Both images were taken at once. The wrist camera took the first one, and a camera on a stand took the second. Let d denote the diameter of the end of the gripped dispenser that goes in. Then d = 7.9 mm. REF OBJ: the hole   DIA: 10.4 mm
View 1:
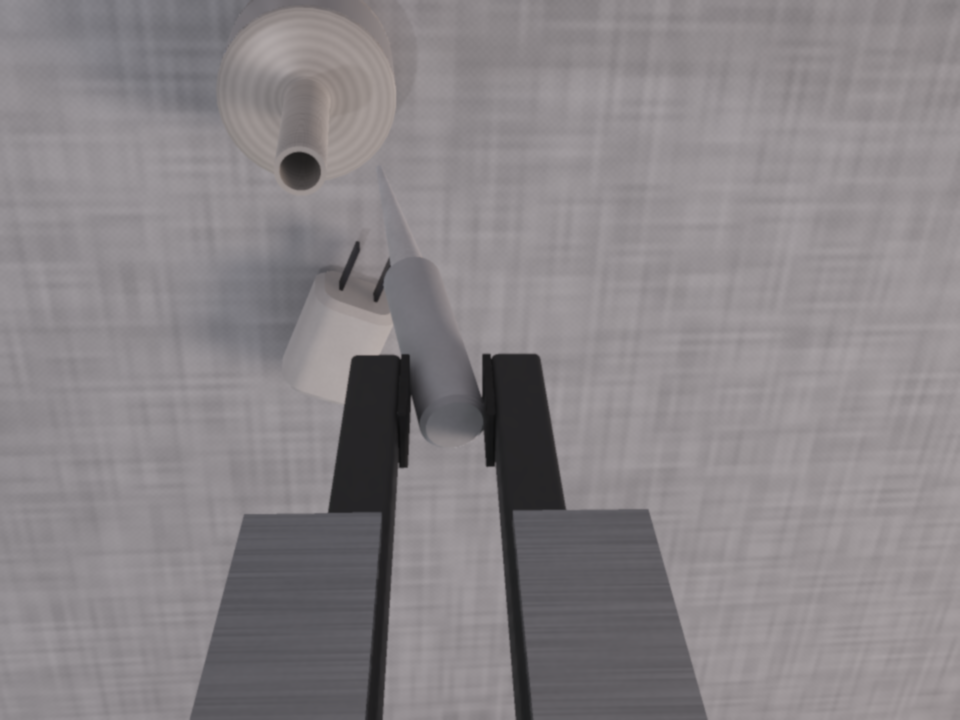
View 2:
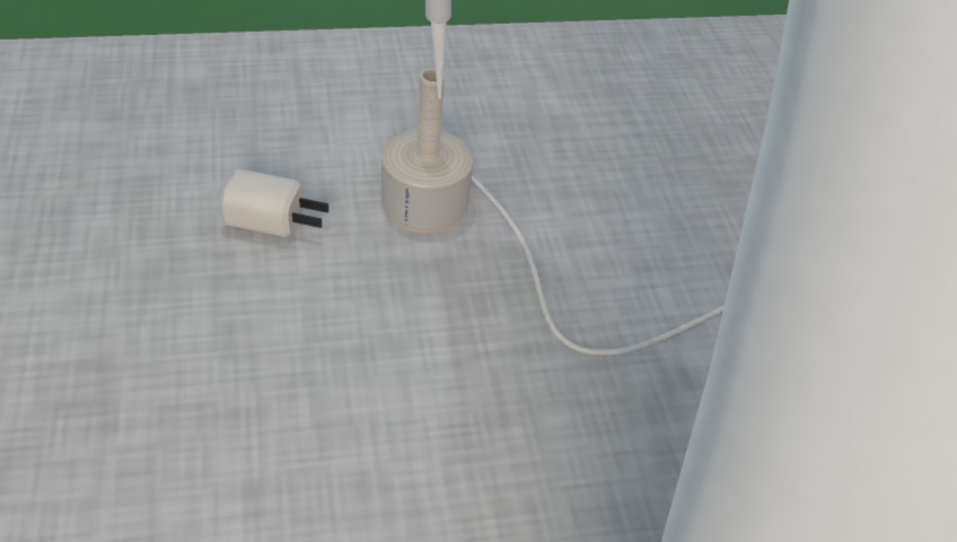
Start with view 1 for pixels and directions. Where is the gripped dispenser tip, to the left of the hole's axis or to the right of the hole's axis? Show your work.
Tip at (379, 168), hole at (300, 171)
Gap along the axis ≈ 0.3 mm
Pushed straight in, it lands at (379, 167)
Its miss has a component of 79.0 px to the right
Scale that way ≈ 4.04 px/mm
Offset = 79.0 / 4.04 = 19.6 mm
=> right
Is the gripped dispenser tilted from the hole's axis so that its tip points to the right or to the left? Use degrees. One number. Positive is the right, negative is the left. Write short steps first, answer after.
Tip at (379, 168)
50 mm back along its center line: (409, 272)
If it were straight, that would be at (385, 256)
The difference has a component of 25.4 px to the right
At about 4.7 px/mm, that's 25.4 / 4.7 = 5.4 mm
Its rear end leans asin(5.4 / 50) = 6° that way, so its tip points to the left
=> -6
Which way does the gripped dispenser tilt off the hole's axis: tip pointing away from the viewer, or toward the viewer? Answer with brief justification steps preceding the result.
If it were straight, the gripped dispenser would be seen about 22° from end-on
It's seen about 27° from end-on
Its rear end leans 27 - 22 = 5° away from the viewer, so its tip points toward the viewer
=> toward
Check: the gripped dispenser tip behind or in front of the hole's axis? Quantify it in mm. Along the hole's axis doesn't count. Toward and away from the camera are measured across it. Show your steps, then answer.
View 1: tip at (379, 168), hole at (300, 171)
View 2: tip at (439, 97), hole at (432, 75)
Let g be the gap along the axis, d the offset away from view 1's camera, and s the offset to the right in view 1
s ≈ 19.6 mm
In view 1 it looks -3.2 mm out along the axis: 0.37 g + 0.92 d - 0.09 s = -3.2
In view 2 it looks -11.0 mm out along the axis: 0.81 g - 0.08 d - 0.58 s = -11.0
Solving: g = 0.3 mm, d = -1.7 mm
=> in front, 1.7 mm
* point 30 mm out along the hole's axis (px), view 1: (295, 221)
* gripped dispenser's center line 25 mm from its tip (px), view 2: (439, 60)
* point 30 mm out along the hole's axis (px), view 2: (435, 27)
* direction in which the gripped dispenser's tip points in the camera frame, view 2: [-0.02, 0.59, 0.80]
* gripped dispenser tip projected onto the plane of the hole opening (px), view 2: (439, 98)
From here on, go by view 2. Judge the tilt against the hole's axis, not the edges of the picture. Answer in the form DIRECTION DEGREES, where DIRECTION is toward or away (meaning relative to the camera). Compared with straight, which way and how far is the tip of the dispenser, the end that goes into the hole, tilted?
away 7
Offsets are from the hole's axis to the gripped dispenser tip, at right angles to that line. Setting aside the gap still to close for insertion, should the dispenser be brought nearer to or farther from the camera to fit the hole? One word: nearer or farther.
farther
